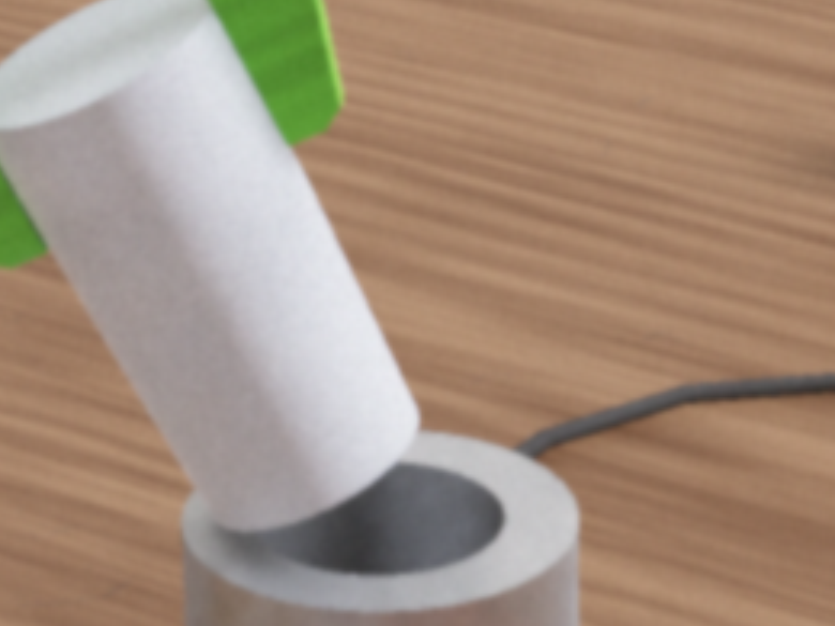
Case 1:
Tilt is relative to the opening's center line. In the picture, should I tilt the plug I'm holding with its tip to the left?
Yes
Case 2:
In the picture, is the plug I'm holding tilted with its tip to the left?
No
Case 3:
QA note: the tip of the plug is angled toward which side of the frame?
Right
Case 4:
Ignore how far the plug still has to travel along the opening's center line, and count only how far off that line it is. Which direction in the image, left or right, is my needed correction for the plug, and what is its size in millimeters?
Right, 5.6 mm
